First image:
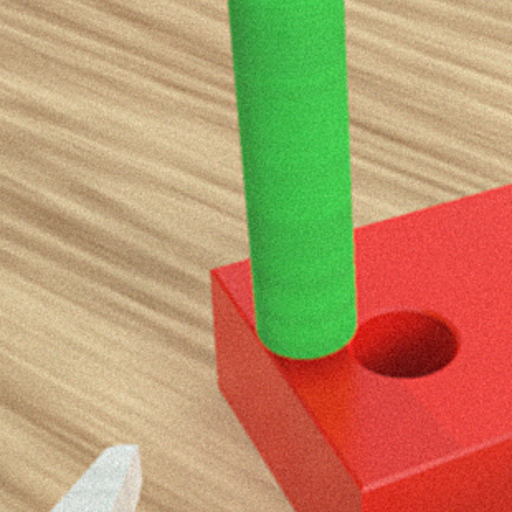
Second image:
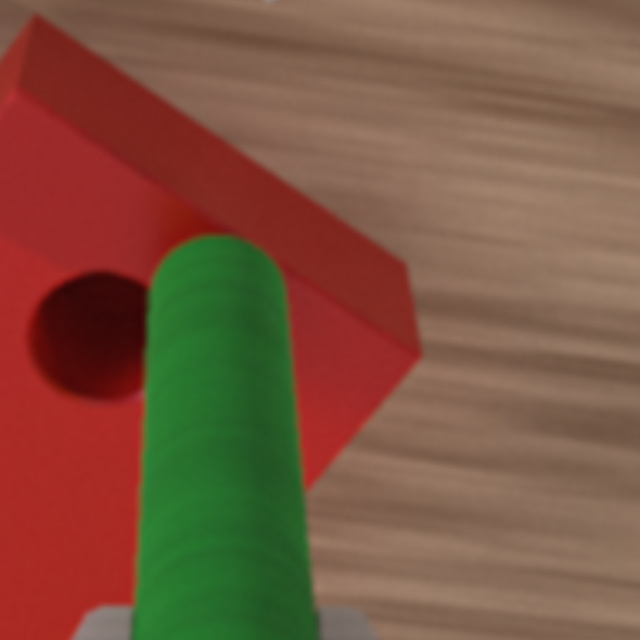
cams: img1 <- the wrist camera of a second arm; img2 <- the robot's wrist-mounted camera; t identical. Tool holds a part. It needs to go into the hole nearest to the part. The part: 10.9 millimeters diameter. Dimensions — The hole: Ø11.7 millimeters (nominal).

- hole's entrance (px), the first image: (404, 341)
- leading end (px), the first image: (307, 331)
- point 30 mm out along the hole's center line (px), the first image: (409, 104)
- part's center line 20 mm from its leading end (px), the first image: (297, 180)
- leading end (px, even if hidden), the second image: (218, 293)
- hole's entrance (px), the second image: (102, 339)
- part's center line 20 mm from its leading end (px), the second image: (220, 405)
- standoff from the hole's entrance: 1.4 mm
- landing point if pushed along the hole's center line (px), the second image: (218, 286)
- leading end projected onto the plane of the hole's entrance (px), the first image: (307, 341)
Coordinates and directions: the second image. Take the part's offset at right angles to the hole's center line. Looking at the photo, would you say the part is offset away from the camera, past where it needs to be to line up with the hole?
No
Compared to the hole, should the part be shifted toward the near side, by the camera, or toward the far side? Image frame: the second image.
Toward the far side, 5.4 mm.
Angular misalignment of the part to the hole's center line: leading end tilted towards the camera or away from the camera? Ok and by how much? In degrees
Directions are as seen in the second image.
2.1° away
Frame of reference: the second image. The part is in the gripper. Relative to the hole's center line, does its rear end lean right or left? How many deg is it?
0.5° right
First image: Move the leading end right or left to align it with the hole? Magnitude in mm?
10.6 mm right
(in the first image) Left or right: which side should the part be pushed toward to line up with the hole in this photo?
right
